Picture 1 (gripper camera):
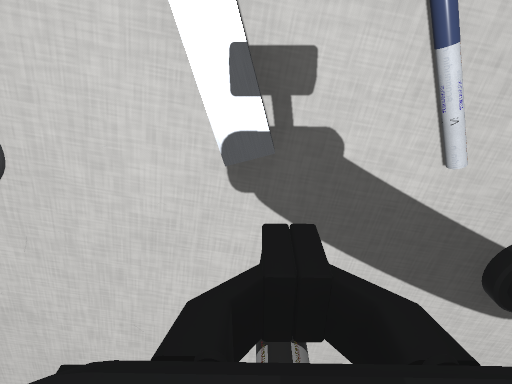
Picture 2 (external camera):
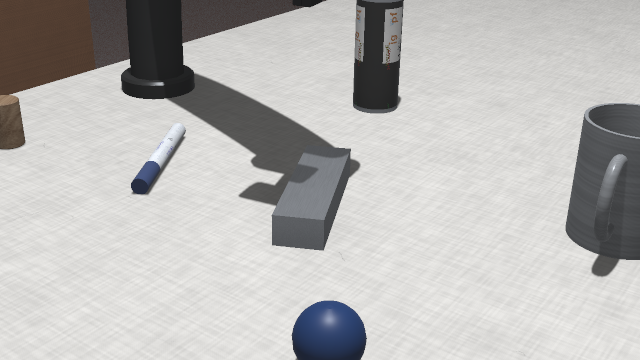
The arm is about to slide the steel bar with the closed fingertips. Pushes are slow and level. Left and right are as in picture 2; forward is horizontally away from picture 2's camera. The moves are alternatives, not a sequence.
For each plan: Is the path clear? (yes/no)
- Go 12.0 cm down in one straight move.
yes
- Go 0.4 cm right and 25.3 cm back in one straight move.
yes
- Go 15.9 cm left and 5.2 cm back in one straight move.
yes
